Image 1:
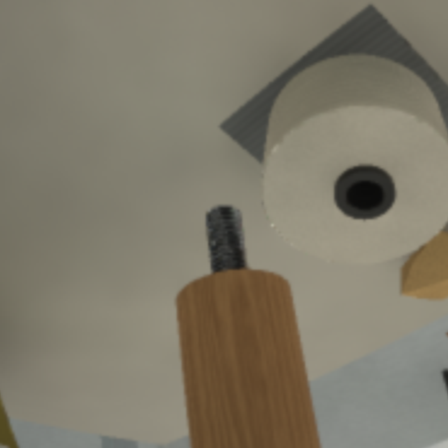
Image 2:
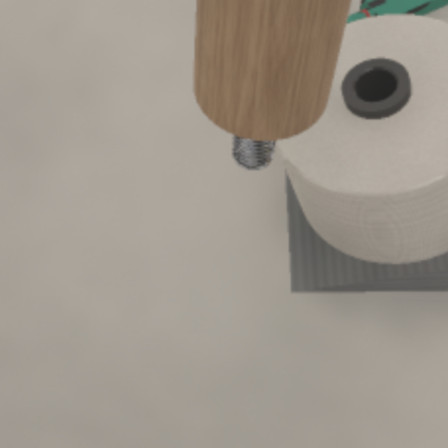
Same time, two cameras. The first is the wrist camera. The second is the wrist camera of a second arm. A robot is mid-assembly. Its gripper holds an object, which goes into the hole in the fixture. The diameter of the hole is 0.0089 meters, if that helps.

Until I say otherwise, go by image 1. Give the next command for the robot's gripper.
Tilt the object's tail end 12° left and 16° closer to the camera, pivoting on its leading end. Move the object 0.032 m right and 0.002 m farther from the camera. Then push it straight in.
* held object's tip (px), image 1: (222, 214)
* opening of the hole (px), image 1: (365, 196)
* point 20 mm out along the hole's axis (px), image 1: (370, 255)
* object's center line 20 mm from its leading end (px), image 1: (233, 295)
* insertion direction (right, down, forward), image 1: [0.03, -0.68, 0.73]
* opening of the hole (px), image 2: (375, 84)
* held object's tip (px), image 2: (252, 154)
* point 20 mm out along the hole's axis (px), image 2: (359, 18)
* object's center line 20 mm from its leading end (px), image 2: (261, 87)
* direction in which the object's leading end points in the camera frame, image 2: [-0.12, 0.58, 0.80]
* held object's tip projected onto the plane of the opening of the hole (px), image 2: (267, 186)
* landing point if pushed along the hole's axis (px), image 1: (229, 183)
